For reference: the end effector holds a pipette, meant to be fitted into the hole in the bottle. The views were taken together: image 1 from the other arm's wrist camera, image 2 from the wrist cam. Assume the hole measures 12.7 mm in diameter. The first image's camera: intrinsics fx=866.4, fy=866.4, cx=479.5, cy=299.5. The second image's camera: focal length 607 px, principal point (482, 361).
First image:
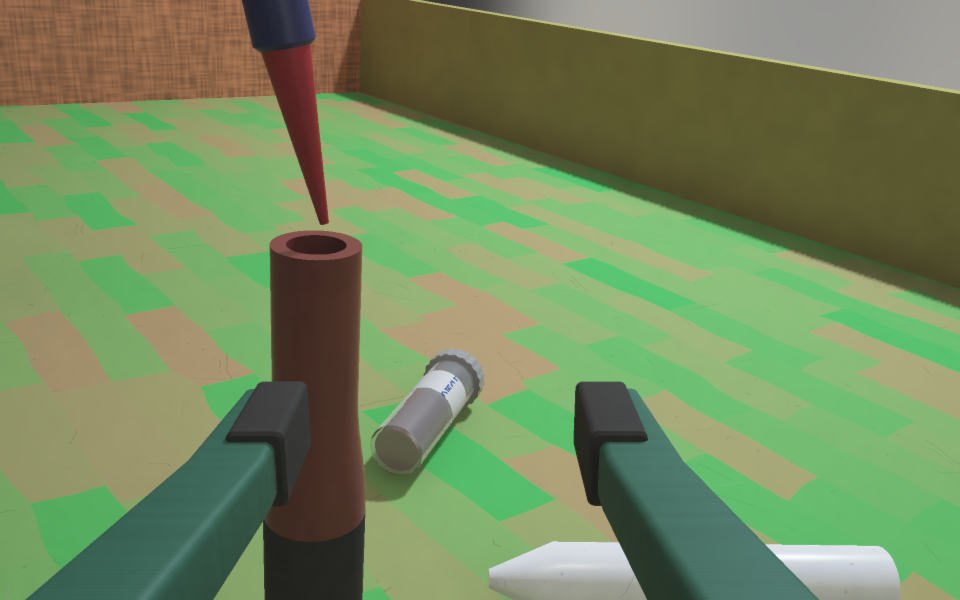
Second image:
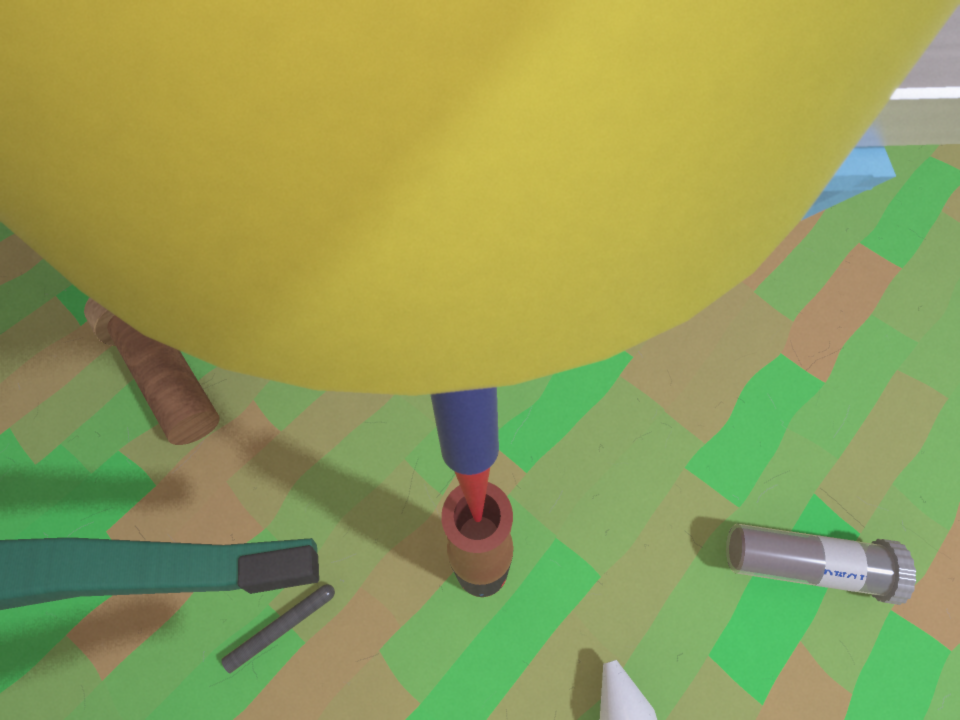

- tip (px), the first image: (324, 223)
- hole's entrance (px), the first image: (316, 244)
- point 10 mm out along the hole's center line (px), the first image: (316, 198)
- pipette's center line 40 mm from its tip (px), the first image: (280, 24)
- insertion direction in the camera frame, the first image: [-0.08, 0.92, 0.38]
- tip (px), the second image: (477, 518)
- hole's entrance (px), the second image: (477, 515)
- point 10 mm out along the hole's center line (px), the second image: (476, 508)
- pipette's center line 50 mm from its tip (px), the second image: (466, 415)
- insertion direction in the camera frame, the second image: [0.01, 0.42, 0.91]
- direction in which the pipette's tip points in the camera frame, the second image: [0.04, 0.61, 0.79]
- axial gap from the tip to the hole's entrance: 4.8 mm
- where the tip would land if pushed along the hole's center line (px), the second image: (478, 521)
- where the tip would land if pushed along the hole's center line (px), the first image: (324, 245)

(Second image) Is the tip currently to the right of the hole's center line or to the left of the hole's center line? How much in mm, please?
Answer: right, 0.2 mm

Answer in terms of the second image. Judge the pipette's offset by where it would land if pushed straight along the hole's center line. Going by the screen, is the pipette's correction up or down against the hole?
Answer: The correction is up on the screen.

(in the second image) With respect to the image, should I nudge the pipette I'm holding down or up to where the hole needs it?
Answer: up

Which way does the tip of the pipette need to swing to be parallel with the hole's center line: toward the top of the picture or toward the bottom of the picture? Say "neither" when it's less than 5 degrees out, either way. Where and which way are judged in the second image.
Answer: up

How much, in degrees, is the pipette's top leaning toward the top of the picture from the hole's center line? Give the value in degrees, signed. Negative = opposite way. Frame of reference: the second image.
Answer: 13

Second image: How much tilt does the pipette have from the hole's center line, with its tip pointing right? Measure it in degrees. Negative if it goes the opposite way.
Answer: 2

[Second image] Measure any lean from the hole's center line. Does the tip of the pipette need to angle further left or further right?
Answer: Further left

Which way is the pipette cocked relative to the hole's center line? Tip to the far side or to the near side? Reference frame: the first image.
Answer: near side
